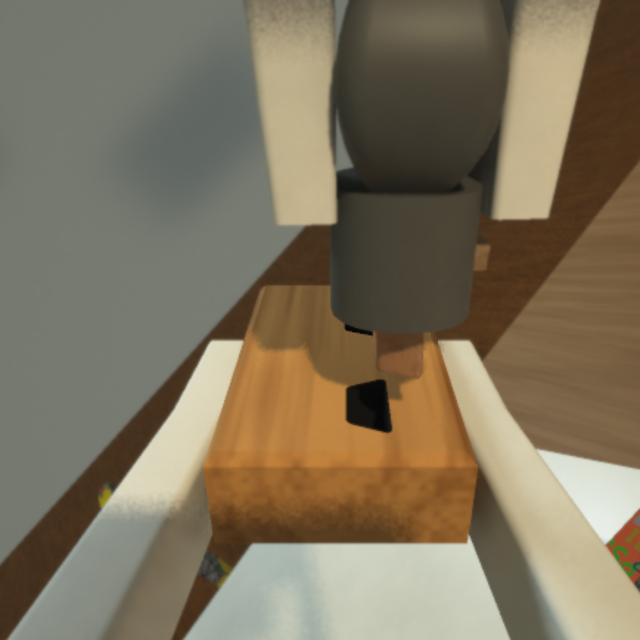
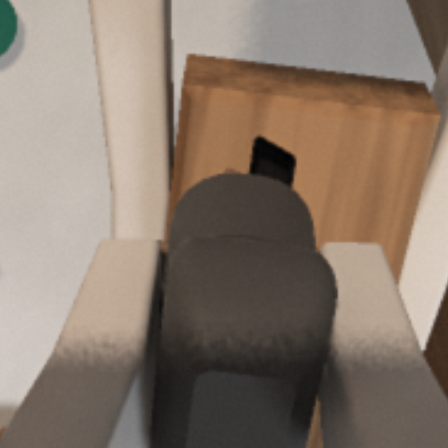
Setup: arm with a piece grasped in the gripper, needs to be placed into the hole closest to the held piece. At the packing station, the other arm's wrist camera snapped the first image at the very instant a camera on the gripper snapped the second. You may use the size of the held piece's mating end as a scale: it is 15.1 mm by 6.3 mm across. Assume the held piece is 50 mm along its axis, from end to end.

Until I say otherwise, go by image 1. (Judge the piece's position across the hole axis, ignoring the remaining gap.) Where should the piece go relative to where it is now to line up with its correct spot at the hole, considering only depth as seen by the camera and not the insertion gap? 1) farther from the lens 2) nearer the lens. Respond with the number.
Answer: 2
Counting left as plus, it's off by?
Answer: -4.0 mm
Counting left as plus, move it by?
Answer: 4.0 mm
